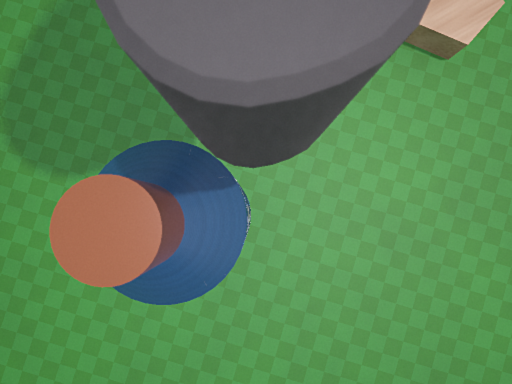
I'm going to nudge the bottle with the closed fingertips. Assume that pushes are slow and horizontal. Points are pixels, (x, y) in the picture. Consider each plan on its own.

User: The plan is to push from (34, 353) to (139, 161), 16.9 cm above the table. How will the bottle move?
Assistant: It starts to tip over.

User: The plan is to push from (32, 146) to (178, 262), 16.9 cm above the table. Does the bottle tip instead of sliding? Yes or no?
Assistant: Yes

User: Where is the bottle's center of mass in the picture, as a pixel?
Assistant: (189, 217)

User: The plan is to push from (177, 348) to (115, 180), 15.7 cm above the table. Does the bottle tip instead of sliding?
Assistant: Yes
